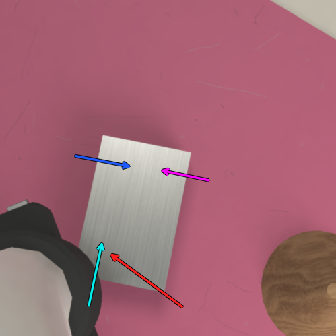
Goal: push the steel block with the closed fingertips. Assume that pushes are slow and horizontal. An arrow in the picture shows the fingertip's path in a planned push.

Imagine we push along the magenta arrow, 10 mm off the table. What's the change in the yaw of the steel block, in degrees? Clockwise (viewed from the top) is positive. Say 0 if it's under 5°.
-21
